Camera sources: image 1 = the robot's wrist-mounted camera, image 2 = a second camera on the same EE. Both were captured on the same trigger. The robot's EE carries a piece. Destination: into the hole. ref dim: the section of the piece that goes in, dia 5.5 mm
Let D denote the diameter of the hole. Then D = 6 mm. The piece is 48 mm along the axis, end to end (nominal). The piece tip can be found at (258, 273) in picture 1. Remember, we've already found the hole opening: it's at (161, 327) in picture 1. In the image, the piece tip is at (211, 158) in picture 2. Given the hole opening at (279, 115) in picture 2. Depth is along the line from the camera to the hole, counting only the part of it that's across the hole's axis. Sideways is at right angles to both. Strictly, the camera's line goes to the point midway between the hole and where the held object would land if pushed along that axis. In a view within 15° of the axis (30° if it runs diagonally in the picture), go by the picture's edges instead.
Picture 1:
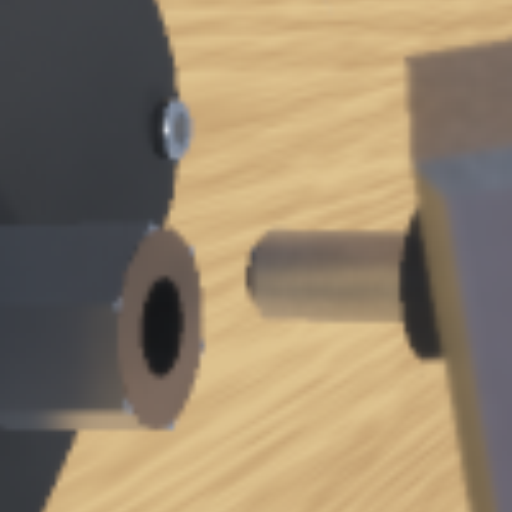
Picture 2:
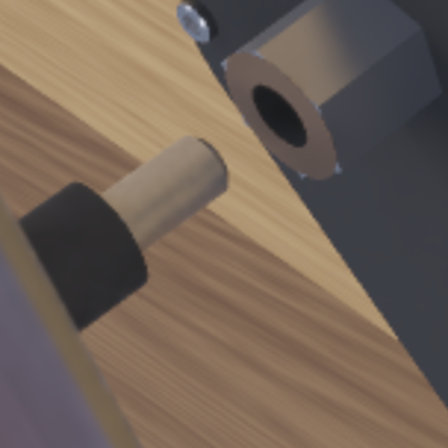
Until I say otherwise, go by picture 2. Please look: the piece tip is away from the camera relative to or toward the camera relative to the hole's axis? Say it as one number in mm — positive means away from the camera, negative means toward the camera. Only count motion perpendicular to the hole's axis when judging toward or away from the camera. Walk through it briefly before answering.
Picture 2: tip at (211, 158), hole at (279, 115)
Picture 1: tip at (258, 273), hole at (161, 327)
Let g be the gap along the axis, d the offset away from picture 2's camera, and s the offset downward in picture 2
s ≈ -0.5 mm
In picture 2 it looks 6.4 mm out along the axis: 0.91 g + 0.41 d = 6.4
In picture 1 it looks -3.1 mm across the axis (down is positive): -0.85 d - 0.53 s = -3.1
Solving: g = 5.2 mm, d = 4.0 mm
Answer: 4.0
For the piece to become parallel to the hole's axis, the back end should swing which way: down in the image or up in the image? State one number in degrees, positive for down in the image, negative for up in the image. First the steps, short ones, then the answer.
Tip at (211, 158)
10 mm back along its center line: (116, 226)
If it were straight, that would be at (117, 229)
The difference has a component of 2.9 px up in the image
At about 13.04 px/mm, that's 2.9 / 13.04 = 0.2 mm
Its back end leans asin(0.2 / 10) = 1° that way, so its tip points down in the image
Answer: 1
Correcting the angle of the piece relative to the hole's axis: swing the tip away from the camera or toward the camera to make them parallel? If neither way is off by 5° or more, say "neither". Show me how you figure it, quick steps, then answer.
If it were straight, the piece would be seen about 68° from end-on
It's seen about 67° from end-on
Its back end leans 68 - 67 = 1° toward the camera, so its tip points away from the camera
Answer: neither
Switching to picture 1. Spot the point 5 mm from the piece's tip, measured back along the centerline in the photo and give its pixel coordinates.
(333, 275)
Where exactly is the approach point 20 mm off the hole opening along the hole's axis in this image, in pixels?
(474, 324)
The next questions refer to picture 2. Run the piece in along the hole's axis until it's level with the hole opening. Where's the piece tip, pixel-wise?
(258, 122)
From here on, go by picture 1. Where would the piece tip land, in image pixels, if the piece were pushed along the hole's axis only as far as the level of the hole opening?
(181, 274)
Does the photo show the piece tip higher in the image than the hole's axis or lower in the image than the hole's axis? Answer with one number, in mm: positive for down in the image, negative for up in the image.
-3.1
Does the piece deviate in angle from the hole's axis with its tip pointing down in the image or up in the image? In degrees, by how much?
2° up
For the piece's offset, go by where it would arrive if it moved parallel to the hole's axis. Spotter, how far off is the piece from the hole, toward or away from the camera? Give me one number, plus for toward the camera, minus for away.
-2.6 mm
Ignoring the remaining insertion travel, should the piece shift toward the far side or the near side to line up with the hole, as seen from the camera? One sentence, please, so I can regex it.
It should shift toward the near side.
